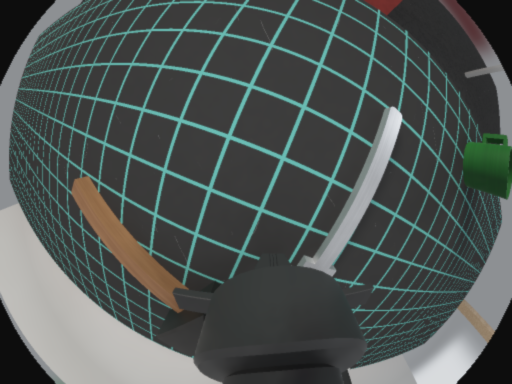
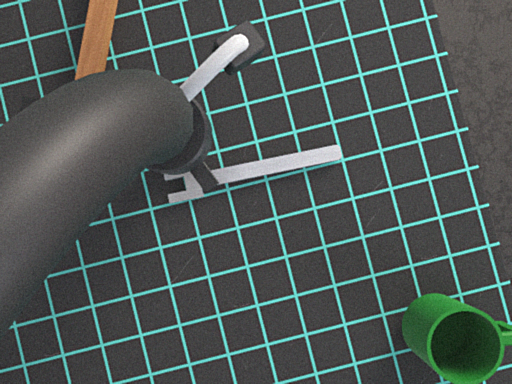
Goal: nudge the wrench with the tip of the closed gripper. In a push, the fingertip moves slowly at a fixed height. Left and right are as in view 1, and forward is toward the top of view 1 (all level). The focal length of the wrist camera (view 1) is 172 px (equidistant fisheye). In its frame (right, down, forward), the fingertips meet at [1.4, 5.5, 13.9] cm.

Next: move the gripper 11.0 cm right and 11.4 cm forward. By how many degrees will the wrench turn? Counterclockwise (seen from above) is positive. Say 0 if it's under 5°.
-10

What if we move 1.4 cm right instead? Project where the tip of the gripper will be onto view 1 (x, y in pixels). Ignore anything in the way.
[289, 256]
